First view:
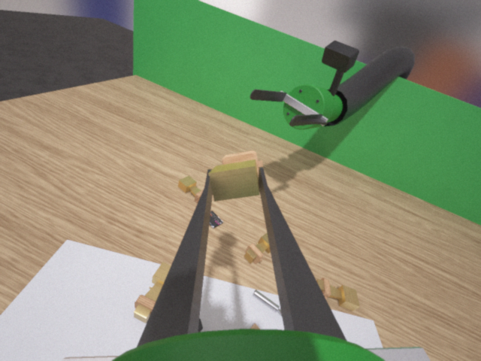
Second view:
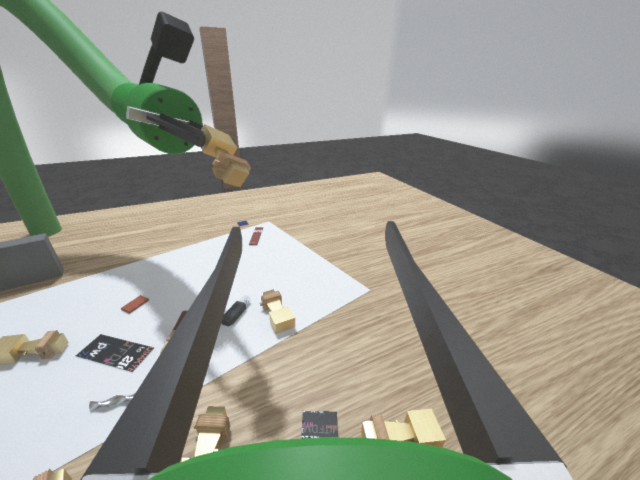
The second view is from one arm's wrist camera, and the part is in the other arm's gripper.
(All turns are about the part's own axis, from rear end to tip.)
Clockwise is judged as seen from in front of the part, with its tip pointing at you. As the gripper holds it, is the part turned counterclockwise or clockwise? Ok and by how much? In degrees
8.4° clockwise

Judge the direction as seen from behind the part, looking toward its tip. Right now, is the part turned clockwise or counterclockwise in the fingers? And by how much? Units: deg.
8.4° counterclockwise

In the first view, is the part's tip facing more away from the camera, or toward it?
away

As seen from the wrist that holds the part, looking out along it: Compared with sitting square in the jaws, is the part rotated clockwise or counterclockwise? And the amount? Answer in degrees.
8.4° counterclockwise
